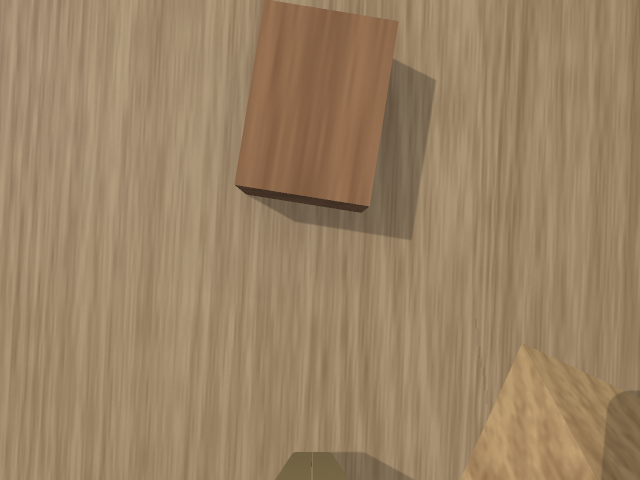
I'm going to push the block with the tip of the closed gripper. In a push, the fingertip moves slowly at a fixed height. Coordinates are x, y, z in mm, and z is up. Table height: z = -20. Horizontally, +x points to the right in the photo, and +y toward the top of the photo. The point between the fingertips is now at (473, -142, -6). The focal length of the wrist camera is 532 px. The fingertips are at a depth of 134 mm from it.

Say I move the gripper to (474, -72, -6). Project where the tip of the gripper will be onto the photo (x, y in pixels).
(315, 179)

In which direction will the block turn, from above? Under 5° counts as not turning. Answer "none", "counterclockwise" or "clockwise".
none
